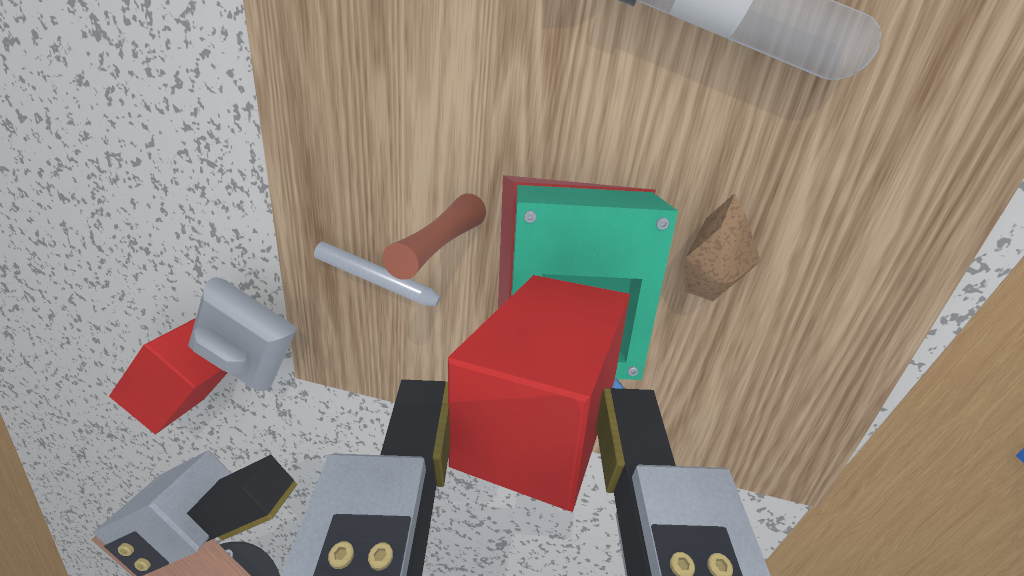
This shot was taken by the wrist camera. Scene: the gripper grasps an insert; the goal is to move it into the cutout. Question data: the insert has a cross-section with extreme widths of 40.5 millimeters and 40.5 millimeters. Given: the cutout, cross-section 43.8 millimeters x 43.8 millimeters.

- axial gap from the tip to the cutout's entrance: 11.5 mm
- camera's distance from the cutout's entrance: 19.8 cm

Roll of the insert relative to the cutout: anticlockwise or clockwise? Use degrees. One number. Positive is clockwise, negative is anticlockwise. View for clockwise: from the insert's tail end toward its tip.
0.0
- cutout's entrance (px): (586, 320)

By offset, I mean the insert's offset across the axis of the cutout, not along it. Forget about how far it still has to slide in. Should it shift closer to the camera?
No

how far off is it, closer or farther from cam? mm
closer, 5.2 mm

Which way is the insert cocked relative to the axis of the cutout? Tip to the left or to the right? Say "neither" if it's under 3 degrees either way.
right

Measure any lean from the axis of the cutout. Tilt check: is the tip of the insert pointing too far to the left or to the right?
right
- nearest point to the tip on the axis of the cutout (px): (590, 333)
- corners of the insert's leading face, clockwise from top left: (536, 277), (627, 294), (613, 375), (530, 353)
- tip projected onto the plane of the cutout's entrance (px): (572, 314)
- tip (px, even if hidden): (575, 326)

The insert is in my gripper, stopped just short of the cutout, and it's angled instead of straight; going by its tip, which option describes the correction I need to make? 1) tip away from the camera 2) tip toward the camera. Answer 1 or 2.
2

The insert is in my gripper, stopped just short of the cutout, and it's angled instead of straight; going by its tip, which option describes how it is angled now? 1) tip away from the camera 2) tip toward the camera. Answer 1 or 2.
1
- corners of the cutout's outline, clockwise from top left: (542, 274), (642, 278), (626, 362), (535, 358)
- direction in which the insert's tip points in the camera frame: [0.36, -0.35, 0.86]

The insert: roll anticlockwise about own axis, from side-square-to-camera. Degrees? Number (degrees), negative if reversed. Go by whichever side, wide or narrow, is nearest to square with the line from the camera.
20.2

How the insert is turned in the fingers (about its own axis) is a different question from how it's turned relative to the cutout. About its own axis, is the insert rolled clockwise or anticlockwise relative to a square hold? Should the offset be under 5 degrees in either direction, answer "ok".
ok
